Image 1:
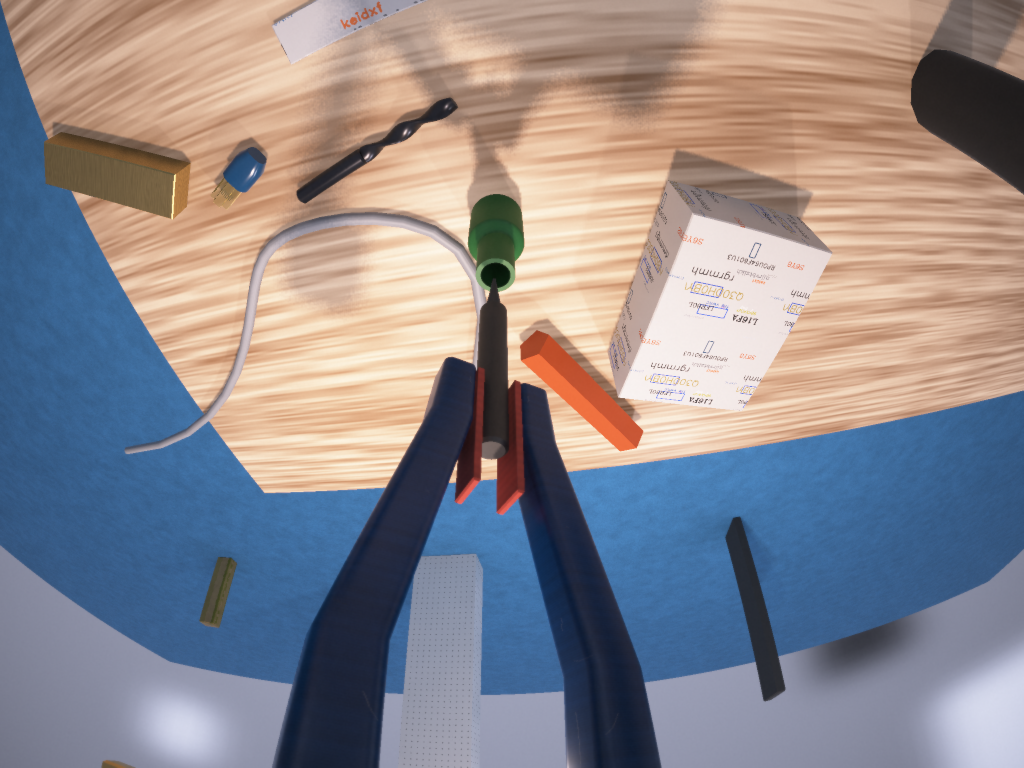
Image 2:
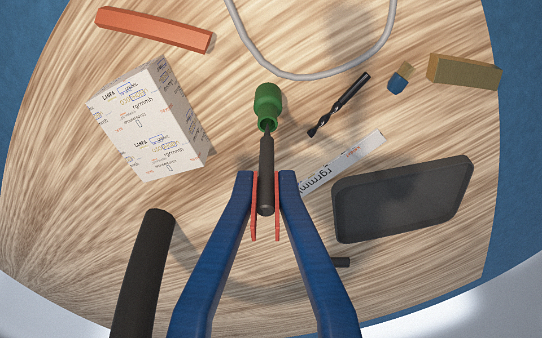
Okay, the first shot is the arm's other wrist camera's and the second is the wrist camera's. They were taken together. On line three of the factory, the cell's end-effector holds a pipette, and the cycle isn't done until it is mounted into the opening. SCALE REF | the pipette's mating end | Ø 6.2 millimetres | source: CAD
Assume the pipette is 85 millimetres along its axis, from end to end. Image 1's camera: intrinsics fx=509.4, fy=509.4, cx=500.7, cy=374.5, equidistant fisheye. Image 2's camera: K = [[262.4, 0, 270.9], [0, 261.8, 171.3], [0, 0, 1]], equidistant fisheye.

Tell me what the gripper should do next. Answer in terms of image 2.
It's lined up and straight, so push it straight in.

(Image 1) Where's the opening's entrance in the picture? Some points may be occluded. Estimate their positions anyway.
(495, 275)

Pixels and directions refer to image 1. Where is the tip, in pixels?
(494, 279)

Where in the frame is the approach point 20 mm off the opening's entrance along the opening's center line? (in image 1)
(495, 304)

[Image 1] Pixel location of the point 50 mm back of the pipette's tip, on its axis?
(492, 364)

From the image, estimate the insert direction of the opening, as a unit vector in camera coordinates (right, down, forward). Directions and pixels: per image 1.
[0.00, -0.68, 0.74]

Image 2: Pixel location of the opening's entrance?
(267, 124)

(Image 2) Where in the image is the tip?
(267, 124)

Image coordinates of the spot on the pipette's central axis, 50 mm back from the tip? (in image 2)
(266, 167)

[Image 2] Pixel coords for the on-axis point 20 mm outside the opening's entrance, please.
(267, 139)

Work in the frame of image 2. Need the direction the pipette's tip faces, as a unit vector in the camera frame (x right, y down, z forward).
[0.00, -0.68, 0.74]

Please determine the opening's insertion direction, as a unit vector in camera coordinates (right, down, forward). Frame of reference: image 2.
[0.00, -0.68, 0.74]

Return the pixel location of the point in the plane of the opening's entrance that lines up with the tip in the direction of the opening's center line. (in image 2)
(267, 123)

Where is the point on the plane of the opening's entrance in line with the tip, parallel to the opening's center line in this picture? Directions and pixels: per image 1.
(494, 278)
